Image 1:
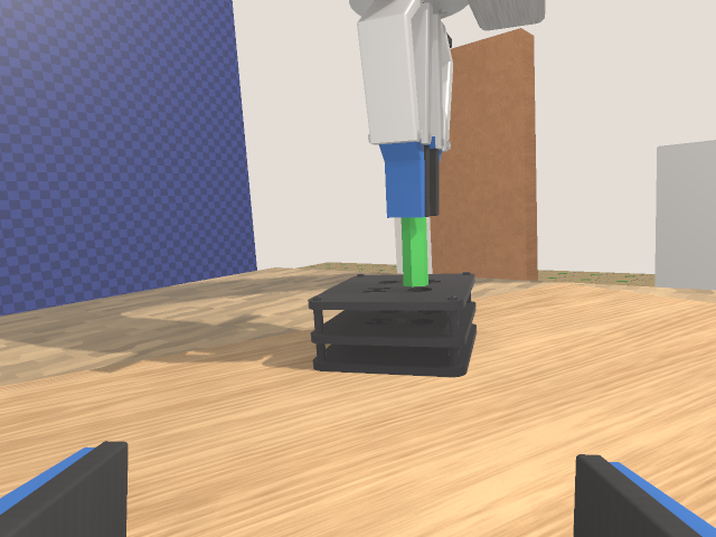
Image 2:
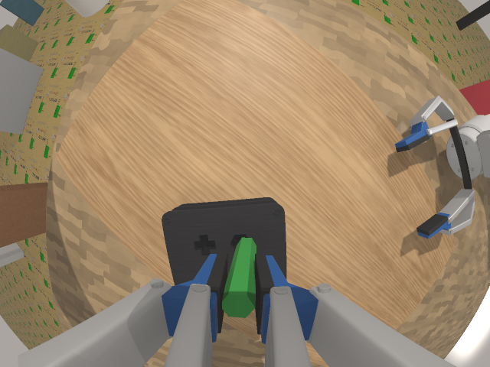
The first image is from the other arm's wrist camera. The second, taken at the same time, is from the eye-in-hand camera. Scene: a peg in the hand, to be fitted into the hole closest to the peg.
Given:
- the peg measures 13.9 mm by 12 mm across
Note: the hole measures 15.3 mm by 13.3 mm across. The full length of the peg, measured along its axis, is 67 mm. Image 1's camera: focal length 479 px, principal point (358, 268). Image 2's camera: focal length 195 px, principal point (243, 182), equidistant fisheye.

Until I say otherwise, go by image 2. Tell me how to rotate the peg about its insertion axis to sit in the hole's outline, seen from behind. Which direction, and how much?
Counterclockwise, 7 degrees
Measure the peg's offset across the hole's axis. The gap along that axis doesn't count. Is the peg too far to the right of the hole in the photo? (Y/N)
Y
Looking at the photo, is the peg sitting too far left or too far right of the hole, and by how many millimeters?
Too far right, 4.2 mm
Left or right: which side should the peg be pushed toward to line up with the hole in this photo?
left
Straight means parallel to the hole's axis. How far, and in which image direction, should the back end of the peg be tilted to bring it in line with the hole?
4° to the right
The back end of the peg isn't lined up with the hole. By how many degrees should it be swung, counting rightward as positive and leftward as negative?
+4°
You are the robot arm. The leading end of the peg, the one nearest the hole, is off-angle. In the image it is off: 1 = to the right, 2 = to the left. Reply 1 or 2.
1
